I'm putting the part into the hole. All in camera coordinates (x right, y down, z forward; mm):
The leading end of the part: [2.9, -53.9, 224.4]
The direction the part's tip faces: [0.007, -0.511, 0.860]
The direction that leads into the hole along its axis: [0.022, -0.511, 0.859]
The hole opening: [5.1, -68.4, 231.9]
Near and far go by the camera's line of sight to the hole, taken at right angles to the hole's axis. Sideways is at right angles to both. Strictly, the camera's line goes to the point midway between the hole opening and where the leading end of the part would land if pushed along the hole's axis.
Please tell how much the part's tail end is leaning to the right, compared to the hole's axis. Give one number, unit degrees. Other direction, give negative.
1
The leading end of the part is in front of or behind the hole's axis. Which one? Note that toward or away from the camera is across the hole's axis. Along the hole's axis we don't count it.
behind
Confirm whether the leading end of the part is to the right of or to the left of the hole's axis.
left
